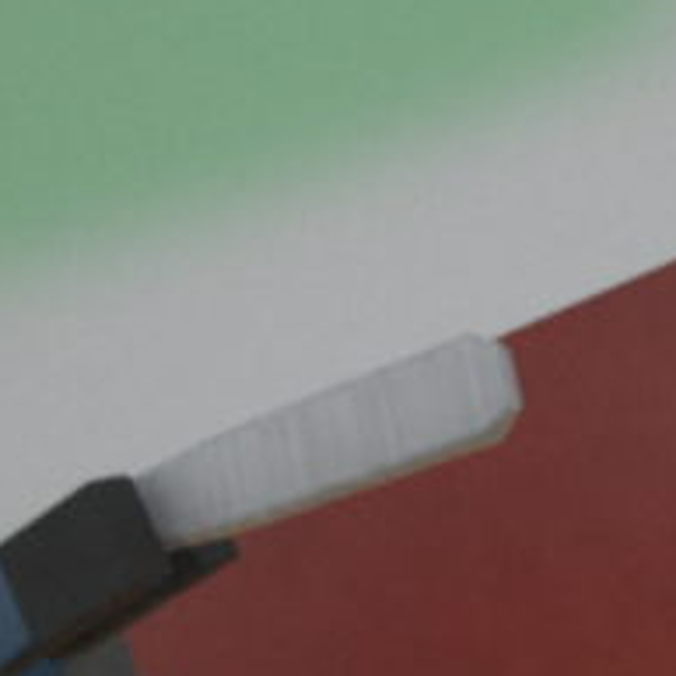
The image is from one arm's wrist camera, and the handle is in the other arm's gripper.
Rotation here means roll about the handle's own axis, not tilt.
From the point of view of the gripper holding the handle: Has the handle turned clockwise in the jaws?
No
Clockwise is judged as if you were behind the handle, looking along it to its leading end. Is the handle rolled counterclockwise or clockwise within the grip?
Counterclockwise
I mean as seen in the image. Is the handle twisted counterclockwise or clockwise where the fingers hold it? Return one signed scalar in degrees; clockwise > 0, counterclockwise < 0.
+9
